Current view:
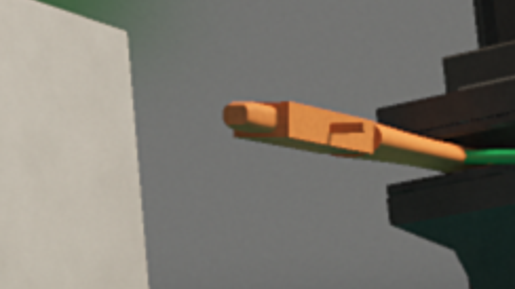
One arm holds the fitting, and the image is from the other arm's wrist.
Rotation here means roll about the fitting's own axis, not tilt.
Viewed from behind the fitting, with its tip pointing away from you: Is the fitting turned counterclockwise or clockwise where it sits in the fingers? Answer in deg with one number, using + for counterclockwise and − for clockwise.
11
